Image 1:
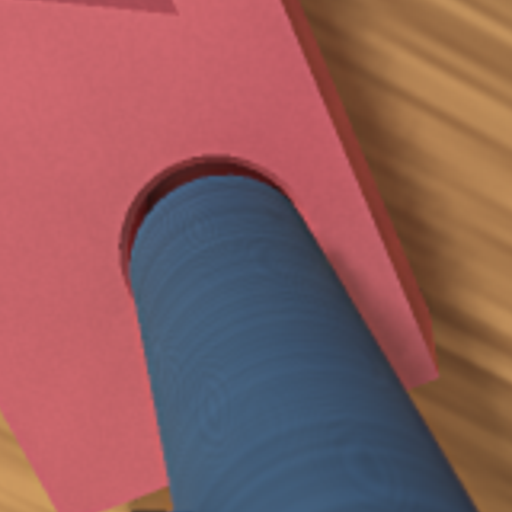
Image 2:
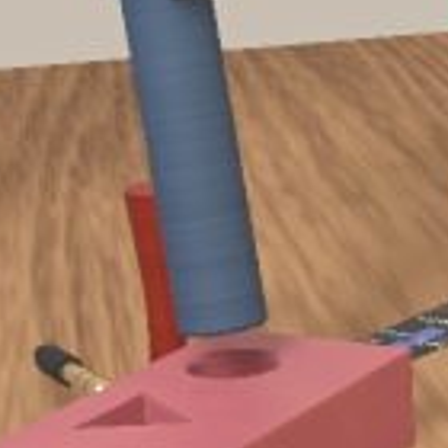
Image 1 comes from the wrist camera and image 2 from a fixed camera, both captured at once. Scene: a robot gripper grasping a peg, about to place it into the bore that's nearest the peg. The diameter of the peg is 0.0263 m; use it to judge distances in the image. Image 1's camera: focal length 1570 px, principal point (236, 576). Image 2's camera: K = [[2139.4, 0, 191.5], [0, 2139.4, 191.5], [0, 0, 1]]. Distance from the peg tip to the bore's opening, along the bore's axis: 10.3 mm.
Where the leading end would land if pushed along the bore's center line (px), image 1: (227, 246)
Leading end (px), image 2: (224, 329)
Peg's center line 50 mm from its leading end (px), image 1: (269, 390)
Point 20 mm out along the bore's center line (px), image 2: (228, 296)
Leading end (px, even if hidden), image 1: (222, 266)
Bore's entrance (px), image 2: (233, 363)
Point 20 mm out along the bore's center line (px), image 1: (206, 297)
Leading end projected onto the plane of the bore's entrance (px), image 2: (226, 363)
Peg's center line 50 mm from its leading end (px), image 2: (194, 158)

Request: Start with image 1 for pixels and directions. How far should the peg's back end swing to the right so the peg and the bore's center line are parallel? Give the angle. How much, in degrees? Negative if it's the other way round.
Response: -9.6
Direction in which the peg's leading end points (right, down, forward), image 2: [0.17, 0.98, 0.07]

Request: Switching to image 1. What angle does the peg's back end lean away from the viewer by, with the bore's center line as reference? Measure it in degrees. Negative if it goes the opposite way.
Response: -3.1

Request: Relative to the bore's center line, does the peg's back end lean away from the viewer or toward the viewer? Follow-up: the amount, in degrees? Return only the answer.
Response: Toward, 3.1°
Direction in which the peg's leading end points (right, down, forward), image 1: [-0.11, -0.45, 0.88]
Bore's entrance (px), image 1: (217, 254)
